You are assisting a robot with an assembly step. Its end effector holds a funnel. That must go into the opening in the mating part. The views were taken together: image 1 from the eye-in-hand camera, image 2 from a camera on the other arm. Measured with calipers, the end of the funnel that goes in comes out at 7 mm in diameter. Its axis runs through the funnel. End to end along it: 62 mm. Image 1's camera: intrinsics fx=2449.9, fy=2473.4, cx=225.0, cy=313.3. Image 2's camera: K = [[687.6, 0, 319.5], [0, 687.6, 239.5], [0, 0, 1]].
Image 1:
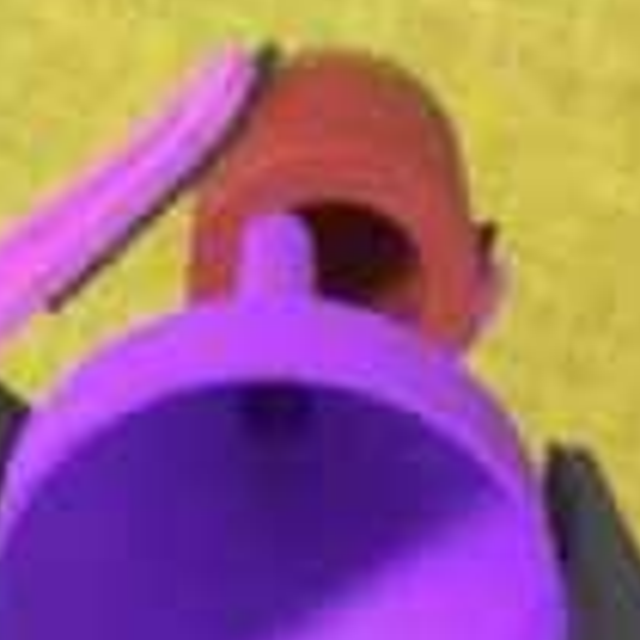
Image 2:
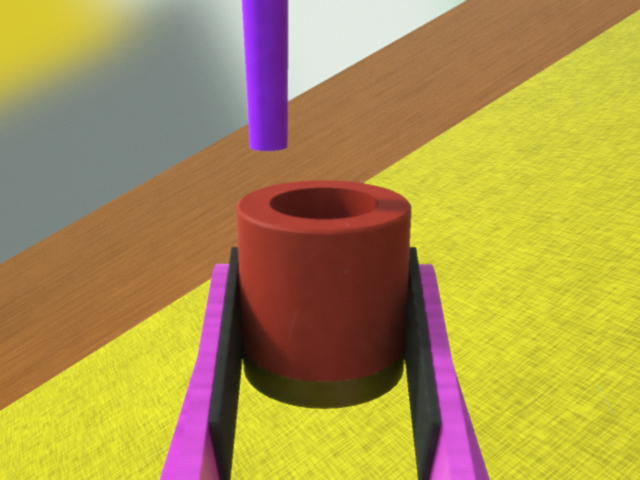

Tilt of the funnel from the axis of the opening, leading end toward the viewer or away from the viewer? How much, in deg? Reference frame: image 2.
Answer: 0.3° toward
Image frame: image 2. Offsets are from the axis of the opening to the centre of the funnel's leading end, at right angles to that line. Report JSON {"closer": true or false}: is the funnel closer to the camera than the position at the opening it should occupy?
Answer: {"closer": false}
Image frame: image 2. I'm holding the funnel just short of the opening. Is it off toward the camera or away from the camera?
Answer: It's off away from the camera.
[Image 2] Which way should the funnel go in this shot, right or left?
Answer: It should go right.
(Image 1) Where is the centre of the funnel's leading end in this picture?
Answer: (277, 244)
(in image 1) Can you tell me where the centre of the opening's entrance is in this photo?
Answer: (333, 286)
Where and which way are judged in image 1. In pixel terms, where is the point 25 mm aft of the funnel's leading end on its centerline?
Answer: (275, 371)
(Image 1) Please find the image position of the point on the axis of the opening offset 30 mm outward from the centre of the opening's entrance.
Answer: (337, 441)
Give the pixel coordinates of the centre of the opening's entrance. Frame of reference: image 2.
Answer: (323, 202)
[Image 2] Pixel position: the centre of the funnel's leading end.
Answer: (268, 146)
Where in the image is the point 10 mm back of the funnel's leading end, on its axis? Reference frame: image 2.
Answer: (267, 78)
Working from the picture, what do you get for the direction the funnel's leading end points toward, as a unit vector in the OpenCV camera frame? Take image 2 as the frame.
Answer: [0.00, 0.94, 0.34]
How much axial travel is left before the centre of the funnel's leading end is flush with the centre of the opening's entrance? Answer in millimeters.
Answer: 8 mm
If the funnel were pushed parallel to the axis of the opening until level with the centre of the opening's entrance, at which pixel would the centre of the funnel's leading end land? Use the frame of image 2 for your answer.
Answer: (270, 197)
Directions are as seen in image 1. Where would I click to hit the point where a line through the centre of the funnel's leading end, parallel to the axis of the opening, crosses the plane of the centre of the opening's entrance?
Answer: (278, 210)
